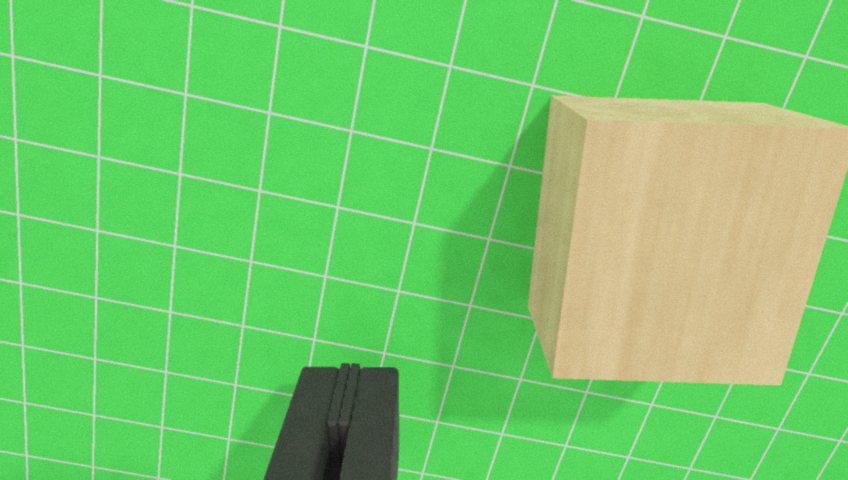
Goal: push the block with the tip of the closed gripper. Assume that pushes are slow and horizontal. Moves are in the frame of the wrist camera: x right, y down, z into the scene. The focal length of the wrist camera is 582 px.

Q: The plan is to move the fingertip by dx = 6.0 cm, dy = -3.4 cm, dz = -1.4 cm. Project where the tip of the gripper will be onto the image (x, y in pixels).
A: [642, 255]

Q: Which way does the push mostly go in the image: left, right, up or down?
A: right

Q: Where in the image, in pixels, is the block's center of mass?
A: [661, 235]

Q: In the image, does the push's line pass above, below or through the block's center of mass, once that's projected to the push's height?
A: Below it

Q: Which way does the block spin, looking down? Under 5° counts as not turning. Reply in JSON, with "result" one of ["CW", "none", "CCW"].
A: {"result": "CCW"}
